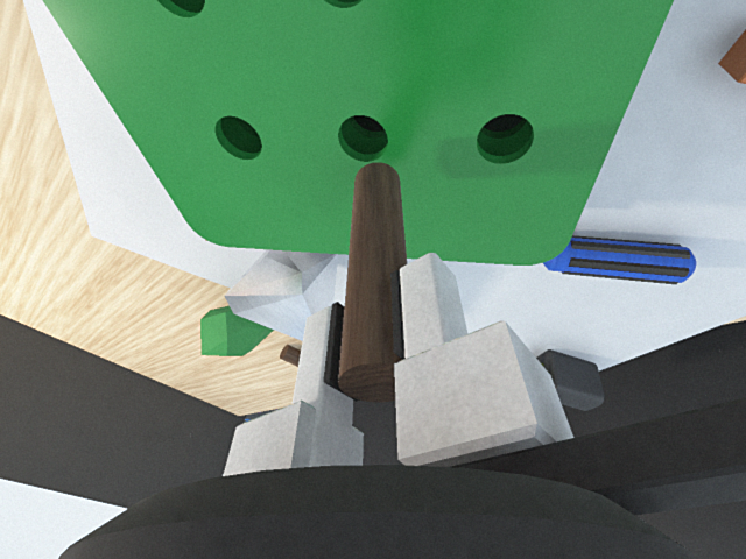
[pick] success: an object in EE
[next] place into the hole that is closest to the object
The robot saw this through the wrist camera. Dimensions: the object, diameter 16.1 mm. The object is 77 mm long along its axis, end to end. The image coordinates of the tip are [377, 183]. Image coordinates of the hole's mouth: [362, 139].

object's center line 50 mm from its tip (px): [377, 286]
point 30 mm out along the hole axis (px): [343, 192]
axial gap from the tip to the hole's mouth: 12.1 mm
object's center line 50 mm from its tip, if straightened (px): [346, 297]
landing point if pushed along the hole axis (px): [382, 163]

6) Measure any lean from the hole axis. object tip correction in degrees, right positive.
8

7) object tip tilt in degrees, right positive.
-8

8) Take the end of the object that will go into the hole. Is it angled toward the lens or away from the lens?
Away from the lens

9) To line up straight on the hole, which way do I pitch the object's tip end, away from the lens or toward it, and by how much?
Toward the lens, 8°

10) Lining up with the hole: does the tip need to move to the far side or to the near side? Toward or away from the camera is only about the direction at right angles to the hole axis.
near side
